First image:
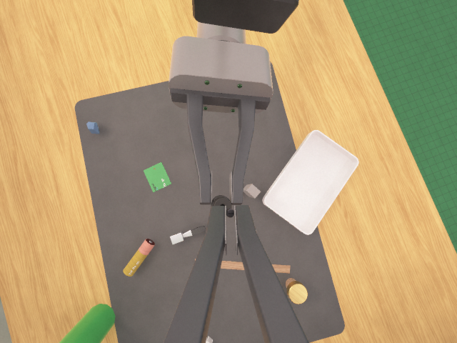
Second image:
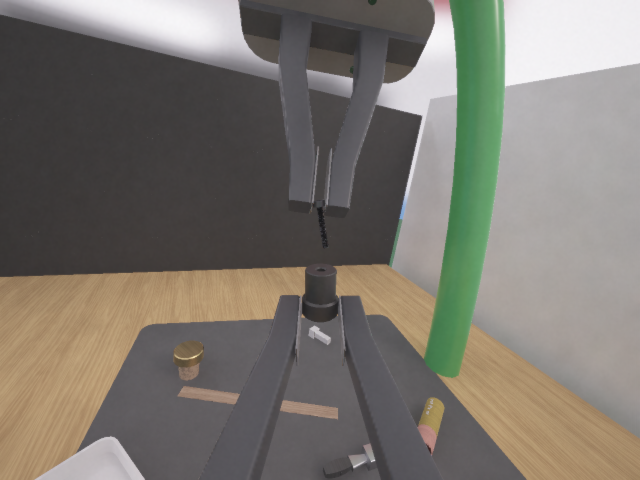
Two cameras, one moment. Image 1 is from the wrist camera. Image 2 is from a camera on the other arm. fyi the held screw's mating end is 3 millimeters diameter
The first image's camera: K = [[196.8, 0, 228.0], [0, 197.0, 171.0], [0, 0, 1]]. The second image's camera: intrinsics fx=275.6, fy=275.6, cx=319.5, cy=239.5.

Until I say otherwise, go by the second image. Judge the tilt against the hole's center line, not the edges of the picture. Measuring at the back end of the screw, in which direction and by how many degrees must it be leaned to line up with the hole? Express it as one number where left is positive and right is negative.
-10.1°
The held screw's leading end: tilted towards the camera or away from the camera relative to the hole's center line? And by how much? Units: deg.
towards, 4.4°
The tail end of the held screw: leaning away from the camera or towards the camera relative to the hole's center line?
away
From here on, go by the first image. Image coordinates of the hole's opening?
[222, 207]
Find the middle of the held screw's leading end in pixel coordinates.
[222, 207]
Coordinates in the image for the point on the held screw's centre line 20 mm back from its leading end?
[229, 212]
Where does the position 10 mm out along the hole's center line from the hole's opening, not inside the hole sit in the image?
[224, 208]
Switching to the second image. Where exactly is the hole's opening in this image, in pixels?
[321, 269]
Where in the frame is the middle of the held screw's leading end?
[325, 247]
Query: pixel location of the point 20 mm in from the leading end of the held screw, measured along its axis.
[319, 204]
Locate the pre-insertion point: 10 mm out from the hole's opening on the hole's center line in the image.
[321, 249]
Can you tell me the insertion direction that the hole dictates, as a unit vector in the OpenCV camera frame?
[-0.02, 0.96, 0.29]
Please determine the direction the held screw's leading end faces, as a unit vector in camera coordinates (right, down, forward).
[0.15, 0.97, 0.21]
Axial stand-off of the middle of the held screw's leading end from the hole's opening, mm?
11.2 mm
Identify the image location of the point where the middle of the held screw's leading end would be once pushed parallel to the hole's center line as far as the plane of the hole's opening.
[324, 269]
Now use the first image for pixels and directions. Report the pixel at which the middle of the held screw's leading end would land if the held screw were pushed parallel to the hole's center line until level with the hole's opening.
[220, 206]
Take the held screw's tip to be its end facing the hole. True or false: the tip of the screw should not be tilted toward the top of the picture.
True
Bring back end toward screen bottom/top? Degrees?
Toward screen top, 4.9°
